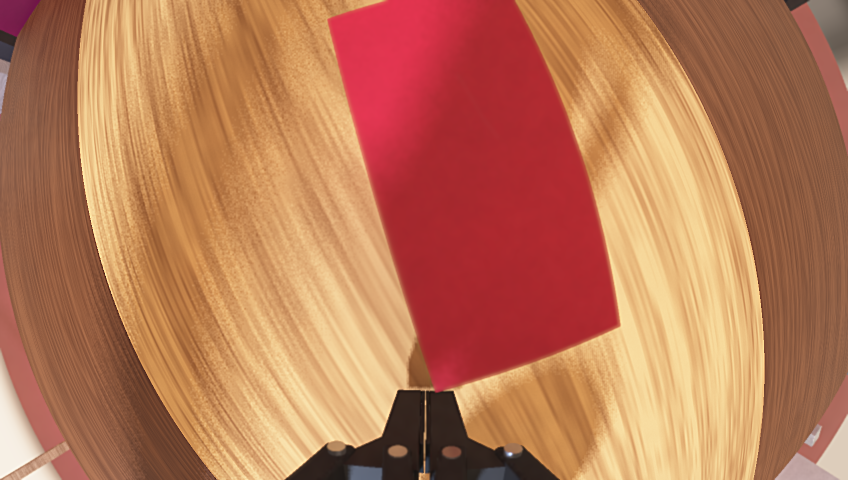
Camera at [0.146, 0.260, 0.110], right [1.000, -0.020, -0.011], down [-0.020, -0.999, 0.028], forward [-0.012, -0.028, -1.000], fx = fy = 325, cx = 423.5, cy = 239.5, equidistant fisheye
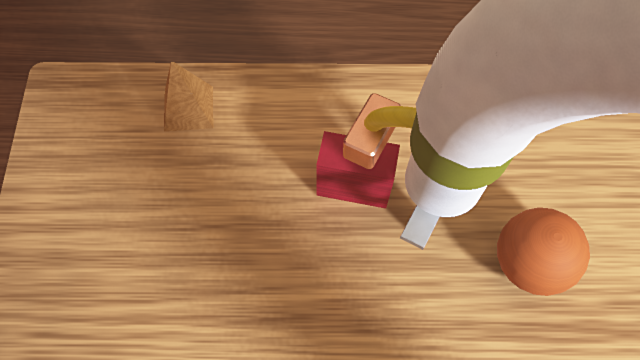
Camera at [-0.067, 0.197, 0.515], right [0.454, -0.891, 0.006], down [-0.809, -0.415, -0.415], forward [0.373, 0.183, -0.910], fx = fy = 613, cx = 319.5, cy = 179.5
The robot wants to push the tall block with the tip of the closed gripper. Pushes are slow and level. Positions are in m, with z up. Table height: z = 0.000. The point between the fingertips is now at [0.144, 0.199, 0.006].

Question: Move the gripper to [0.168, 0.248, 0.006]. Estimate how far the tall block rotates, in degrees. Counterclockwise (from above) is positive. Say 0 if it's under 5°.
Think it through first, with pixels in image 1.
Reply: The push goes from [425, 404] to [496, 265].
In image 1, it goes mostly up.
The center of mass is at [459, 187]. Projected to the push's height, it's at [451, 197].
The push's line passes right of the center of mass.
Pushing up, right of the center of mass, turns it counterclockwise.
Answer: 11
